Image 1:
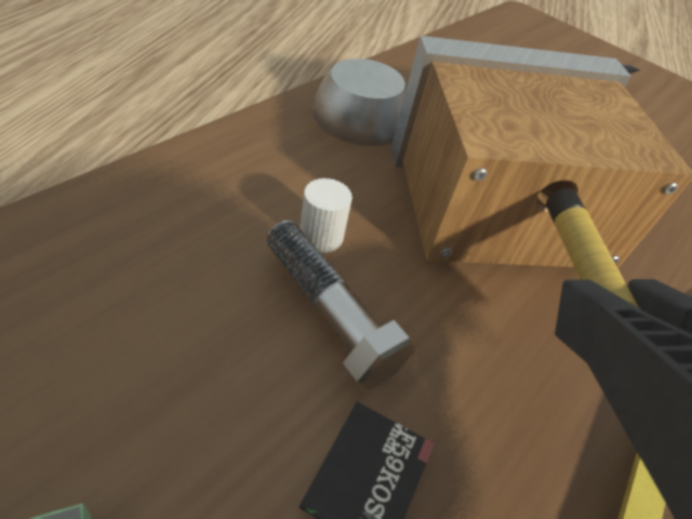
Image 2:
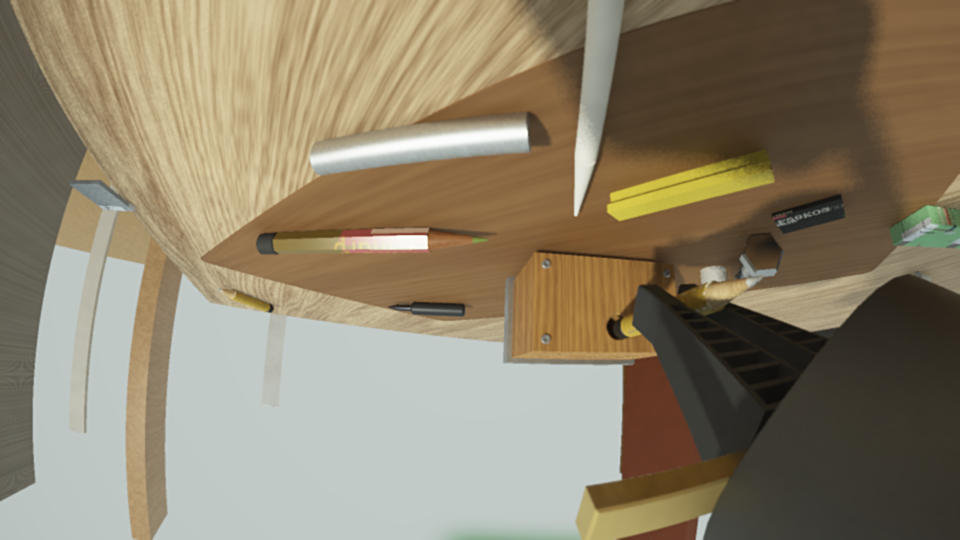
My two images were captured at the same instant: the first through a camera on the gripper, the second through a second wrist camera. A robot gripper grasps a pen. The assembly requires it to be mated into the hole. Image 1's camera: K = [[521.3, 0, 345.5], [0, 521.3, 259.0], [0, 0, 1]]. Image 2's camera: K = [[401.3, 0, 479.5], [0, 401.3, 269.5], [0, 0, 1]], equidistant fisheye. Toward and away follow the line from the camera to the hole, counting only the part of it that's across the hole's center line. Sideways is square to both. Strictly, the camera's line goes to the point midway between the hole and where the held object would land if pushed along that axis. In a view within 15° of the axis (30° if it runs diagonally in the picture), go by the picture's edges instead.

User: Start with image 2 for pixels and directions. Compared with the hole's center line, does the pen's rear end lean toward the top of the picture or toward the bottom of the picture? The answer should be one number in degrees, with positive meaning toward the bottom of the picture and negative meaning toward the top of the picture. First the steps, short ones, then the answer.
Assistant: Leading end at (621, 328)
50 mm back along its center line: (680, 308)
If it were straight, that would be at (679, 309)
The difference has a component of 0.9 px toward the top of the picture
At about 2.77 px/mm, that's 0.9 / 2.77 = 0.3 mm
Its rear end leans asin(0.3 / 50) = 0° that way
Answer: 0
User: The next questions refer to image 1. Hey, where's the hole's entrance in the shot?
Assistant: (556, 196)
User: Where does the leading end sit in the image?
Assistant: (560, 198)
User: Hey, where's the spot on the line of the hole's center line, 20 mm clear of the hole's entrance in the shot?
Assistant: (579, 241)
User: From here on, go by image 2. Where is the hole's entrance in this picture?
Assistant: (618, 326)
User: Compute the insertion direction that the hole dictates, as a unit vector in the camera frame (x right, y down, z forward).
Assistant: [-0.10, 0.27, 0.96]
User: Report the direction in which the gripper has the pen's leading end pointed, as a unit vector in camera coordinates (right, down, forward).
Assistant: [-0.10, 0.27, 0.96]
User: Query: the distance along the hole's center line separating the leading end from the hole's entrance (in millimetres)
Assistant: 2.6 mm
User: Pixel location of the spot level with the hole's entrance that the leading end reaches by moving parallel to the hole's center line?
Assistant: (619, 329)
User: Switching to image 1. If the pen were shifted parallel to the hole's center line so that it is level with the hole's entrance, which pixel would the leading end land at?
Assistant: (557, 192)
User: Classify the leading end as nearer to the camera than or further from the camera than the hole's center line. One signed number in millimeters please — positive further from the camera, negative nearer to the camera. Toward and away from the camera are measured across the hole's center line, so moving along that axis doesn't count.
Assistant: -1.2
